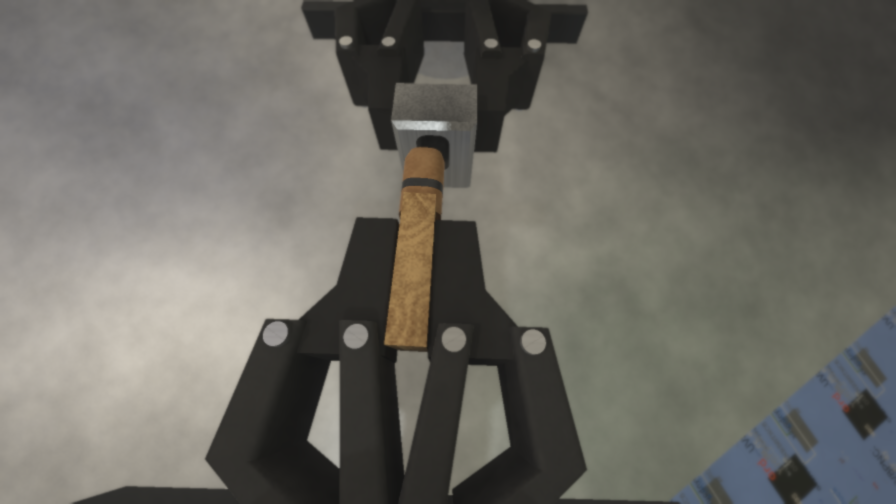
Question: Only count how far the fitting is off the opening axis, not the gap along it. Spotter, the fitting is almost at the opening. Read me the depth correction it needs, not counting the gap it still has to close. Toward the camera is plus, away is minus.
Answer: -13 mm
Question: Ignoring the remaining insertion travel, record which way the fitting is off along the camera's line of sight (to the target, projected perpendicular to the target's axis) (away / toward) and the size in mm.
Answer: Toward, 13 mm
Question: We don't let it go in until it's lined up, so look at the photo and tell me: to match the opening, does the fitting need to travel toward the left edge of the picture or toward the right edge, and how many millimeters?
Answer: Toward the right edge, 2 mm
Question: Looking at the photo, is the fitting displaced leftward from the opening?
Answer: Yes
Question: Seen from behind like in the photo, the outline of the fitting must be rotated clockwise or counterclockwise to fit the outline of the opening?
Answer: counterclockwise
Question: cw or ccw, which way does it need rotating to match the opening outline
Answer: ccw
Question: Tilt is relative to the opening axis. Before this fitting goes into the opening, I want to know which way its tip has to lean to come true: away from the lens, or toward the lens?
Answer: Away from the lens
